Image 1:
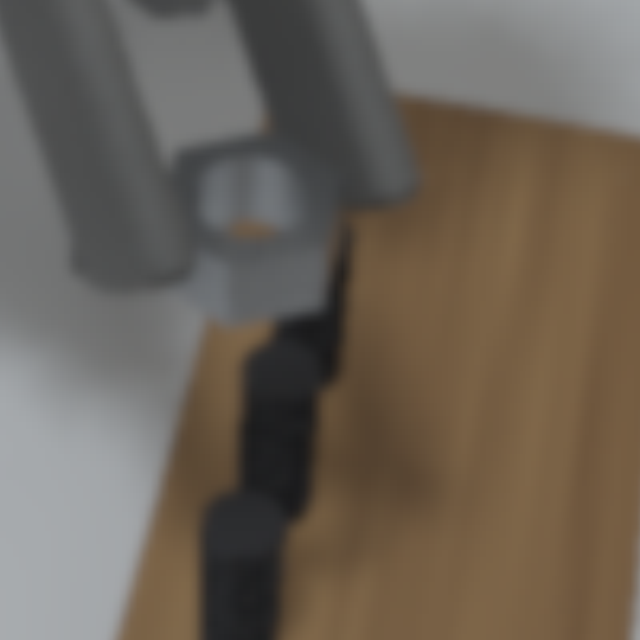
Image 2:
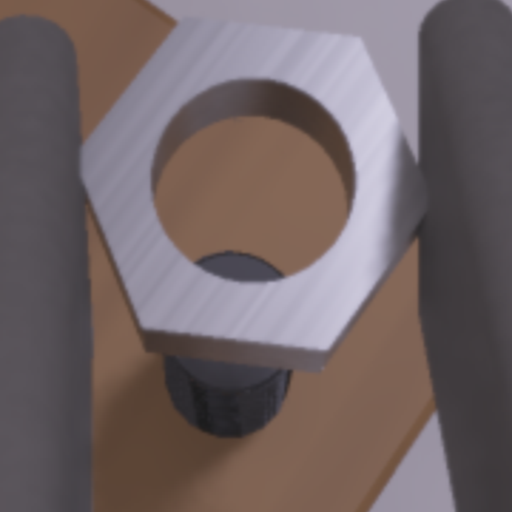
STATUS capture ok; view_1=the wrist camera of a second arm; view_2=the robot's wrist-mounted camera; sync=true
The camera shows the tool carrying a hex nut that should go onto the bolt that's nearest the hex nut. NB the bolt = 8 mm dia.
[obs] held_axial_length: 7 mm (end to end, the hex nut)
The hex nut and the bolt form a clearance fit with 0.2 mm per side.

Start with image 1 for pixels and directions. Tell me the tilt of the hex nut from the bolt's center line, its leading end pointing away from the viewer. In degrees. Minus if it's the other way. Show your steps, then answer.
If it were straight, the hex nut would be seen about 44° from end-on
It's seen about 44° from end-on
Its back end leans 44 - 44 = 0°
Answer: 0

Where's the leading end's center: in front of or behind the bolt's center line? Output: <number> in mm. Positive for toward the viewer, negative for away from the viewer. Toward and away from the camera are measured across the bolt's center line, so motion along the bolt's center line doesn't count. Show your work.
Leading end at [248, 260], bolt at [243, 521]
Gap along the axis ≈ 32.8 mm
Pushed straight on, it lands at [237, 518]
Its miss has a component of 3.3 px away from the viewer
Scale that way ≈ 9.15 px/mm
Offset = 3.3 / 9.15 = 0.4 mm
Answer: -0.4
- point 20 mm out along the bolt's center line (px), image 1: [250, 373]
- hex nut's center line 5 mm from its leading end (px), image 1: [249, 213]
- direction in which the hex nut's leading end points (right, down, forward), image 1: [0.03, 0.52, 0.85]
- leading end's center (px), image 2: [250, 212]
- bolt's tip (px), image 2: [232, 321]
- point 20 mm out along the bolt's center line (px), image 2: [237, 253]
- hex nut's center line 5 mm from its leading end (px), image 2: [252, 188]
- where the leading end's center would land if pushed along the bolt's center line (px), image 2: [238, 331]
